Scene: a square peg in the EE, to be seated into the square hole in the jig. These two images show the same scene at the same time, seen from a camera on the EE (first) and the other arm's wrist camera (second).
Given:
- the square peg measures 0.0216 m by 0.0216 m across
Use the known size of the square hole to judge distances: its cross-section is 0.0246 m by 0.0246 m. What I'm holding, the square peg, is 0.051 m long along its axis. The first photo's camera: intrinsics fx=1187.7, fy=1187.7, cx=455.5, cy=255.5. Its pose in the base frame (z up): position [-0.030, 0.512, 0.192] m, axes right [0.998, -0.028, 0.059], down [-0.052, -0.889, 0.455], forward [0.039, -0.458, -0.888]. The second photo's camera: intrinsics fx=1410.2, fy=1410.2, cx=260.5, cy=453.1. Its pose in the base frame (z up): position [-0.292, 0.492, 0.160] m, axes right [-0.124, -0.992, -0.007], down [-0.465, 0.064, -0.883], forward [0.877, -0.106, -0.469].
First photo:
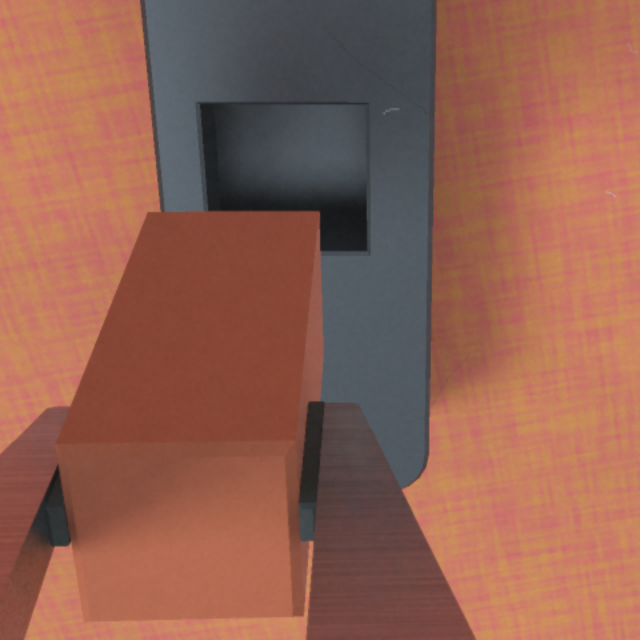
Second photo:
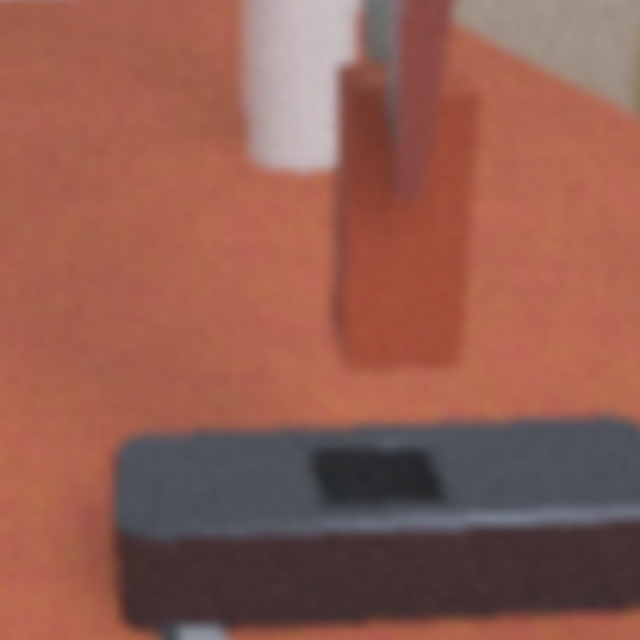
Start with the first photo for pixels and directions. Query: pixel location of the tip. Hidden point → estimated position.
x=239, y=282
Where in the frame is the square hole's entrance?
x=286, y=181
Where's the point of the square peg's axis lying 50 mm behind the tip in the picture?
x=185, y=535
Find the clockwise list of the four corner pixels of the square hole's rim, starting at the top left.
x=199, y=105, x=365, y=106, x=367, y=252, x=210, y=253
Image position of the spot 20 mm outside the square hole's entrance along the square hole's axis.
x=276, y=239
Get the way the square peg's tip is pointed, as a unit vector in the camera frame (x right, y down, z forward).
[-0.06, -0.46, 0.88]
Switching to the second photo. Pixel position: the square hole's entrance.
x=376, y=472
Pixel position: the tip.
x=393, y=346
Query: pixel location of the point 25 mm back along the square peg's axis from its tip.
x=399, y=218
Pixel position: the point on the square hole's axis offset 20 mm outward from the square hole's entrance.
x=379, y=382
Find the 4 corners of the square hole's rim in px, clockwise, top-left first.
x=309, y=446, x=426, y=442, x=448, y=500, x=322, y=506
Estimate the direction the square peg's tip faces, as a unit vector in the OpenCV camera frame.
[0.00, 0.88, 0.47]
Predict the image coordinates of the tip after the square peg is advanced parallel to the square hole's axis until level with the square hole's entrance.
x=387, y=482
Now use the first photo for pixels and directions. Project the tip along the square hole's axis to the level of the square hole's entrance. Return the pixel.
x=259, y=191
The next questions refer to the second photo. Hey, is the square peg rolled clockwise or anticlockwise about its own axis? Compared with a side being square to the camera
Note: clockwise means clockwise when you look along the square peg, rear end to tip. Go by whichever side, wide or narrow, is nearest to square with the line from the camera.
Anticlockwise
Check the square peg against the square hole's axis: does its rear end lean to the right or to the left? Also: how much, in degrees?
0 degrees
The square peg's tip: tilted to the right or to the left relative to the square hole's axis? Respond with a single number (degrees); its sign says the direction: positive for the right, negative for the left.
0
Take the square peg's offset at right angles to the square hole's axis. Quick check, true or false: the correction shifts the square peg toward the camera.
False
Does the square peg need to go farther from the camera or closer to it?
Farther from the camera, by 3.9 mm.
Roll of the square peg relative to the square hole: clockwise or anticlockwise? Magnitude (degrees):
0 degrees
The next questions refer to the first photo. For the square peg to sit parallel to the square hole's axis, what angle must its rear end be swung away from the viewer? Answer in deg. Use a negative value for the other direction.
0
